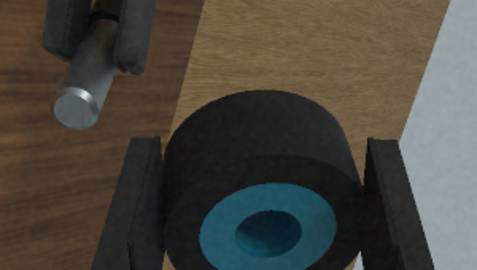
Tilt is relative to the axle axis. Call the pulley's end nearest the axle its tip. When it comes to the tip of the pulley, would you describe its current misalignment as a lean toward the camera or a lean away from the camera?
Toward

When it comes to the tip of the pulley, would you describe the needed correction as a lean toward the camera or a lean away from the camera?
Away

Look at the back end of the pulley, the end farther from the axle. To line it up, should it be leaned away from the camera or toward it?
Toward it

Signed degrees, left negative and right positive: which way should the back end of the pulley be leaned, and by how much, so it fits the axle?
-9°

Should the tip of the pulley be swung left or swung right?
It should be swung right.

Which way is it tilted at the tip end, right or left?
left

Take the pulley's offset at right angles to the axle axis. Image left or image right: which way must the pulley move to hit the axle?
Image left
